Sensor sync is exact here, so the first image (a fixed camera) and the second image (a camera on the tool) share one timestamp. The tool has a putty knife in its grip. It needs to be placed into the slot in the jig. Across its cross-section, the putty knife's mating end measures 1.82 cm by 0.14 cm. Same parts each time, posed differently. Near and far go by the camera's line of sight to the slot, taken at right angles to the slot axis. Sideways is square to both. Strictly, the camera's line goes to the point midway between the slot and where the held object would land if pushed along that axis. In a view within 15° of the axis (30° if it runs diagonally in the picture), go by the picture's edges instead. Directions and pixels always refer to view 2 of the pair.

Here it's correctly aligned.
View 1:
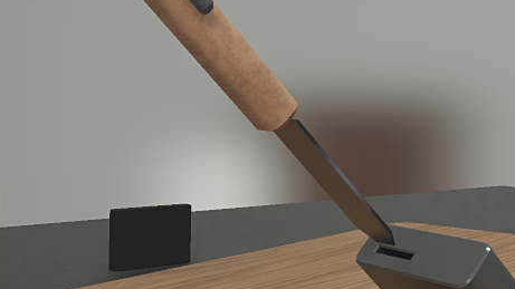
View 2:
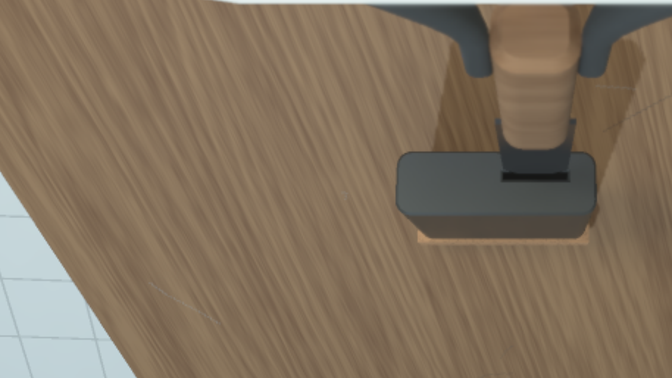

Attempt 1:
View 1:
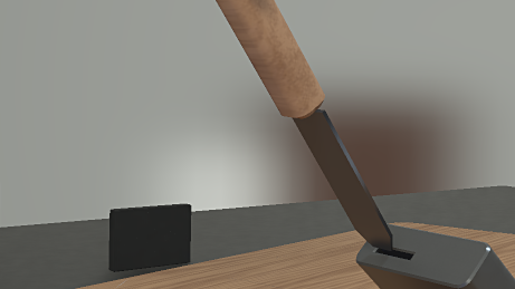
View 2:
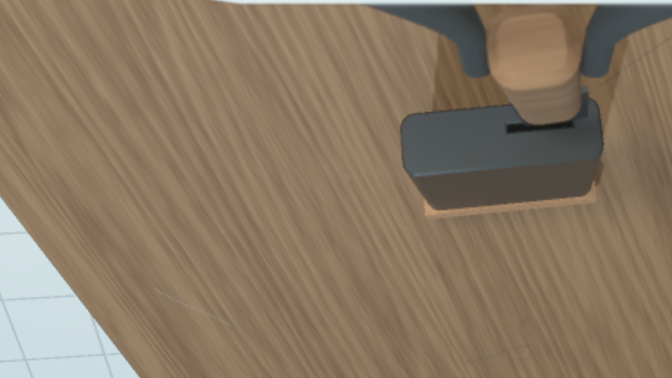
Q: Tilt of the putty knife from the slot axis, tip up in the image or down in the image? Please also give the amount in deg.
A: up, 9°
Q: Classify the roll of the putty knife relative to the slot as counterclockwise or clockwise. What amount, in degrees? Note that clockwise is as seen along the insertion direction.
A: counterclockwise, 2°
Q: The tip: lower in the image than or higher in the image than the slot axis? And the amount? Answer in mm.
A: higher, 0.6 mm
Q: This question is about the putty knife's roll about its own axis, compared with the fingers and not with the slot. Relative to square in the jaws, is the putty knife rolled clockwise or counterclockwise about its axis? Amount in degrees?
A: counterclockwise, 8°
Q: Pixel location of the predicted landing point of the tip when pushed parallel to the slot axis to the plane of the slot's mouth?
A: (556, 122)
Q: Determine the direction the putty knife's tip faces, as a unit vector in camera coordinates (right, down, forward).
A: [0.06, 0.14, 0.99]

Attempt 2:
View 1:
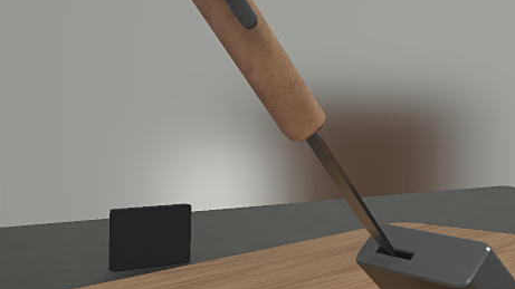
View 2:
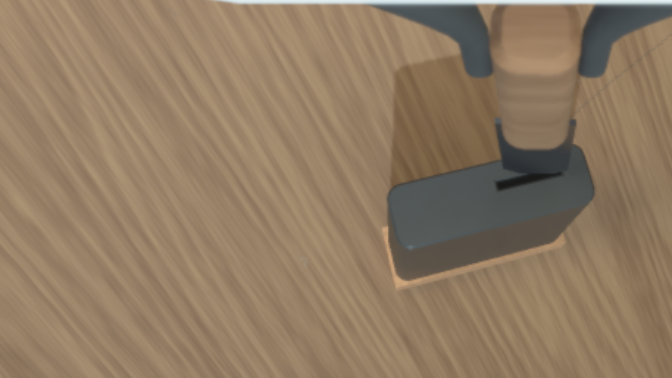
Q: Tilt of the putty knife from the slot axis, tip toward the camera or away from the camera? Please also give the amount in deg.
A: away, 8°
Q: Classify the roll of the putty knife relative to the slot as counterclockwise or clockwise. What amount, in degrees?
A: clockwise, 17°
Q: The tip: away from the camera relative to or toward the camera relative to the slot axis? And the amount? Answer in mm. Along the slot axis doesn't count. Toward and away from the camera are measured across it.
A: away, 1.8 mm
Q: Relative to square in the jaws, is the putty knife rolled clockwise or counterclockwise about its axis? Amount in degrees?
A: clockwise, 1°
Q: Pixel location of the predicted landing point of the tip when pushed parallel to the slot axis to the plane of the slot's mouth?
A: (534, 173)
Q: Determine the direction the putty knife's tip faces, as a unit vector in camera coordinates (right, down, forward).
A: [0.01, 0.28, 0.96]
